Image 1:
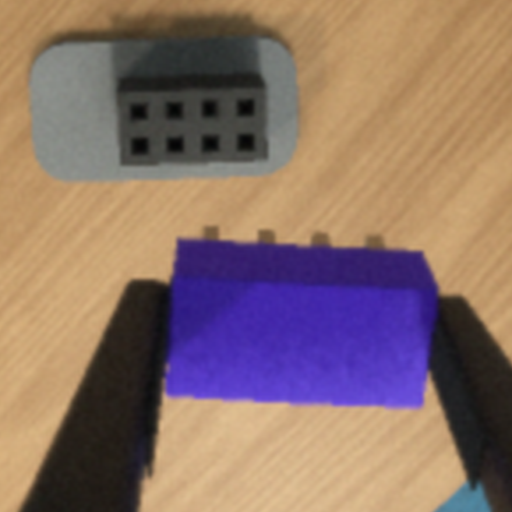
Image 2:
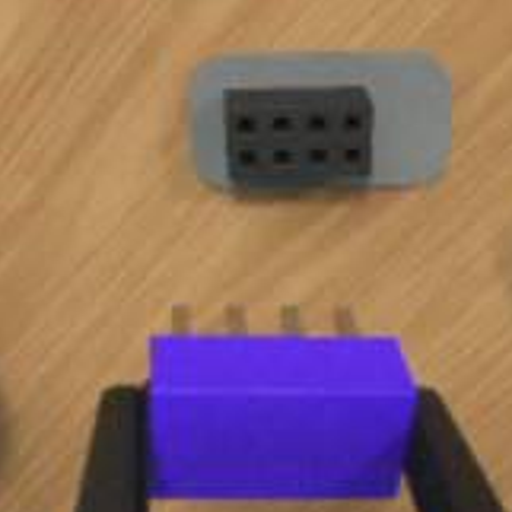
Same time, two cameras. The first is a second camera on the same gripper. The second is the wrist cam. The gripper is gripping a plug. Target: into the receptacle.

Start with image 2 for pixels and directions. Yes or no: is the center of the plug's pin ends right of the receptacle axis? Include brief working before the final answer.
Leading end at [259, 336], receptacle at [299, 142]
Gap along the axis ≈ 86.6 mm
Pushed straight in, it lands at [249, 146]
Its miss has a component of 50.4 px left
Scale that way ≈ 4.4 px/mm
Offset = 50.4 / 4.4 = 11.5 mm
Answer: no

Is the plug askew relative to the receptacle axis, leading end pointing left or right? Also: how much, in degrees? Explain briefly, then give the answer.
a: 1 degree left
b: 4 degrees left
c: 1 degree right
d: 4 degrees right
Leading end at [259, 336]
20 mm back along its center line: [273, 411]
If it were straight, that would be at [263, 411]
The difference has a component of 10.4 px right
At about 7.54 px/mm, that's 10.4 / 7.54 = 1.4 mm
Its rear end leans asin(1.4 / 20) = 4° that way, so its leading end points left
Answer: b

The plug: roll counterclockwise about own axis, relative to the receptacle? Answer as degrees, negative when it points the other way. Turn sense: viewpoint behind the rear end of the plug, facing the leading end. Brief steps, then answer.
Across its leading end, its midline runs from [171, 335] to [346, 337]
Matched to the receptacle, that would run from [171, 341] to [347, 330]
So it's rolled about 5° clockwise
Answer: -5

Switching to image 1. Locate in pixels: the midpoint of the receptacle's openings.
[193, 126]

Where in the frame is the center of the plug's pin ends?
[290, 263]

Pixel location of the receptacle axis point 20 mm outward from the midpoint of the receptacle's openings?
[196, 150]

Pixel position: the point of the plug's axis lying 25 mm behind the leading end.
[299, 334]

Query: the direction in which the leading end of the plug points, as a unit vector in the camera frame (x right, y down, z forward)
[0.02, -0.18, 0.98]

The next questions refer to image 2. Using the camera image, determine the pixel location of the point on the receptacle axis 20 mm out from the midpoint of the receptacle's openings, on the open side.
[306, 172]

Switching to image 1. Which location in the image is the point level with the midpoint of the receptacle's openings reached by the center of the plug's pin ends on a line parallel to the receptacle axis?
[243, 122]
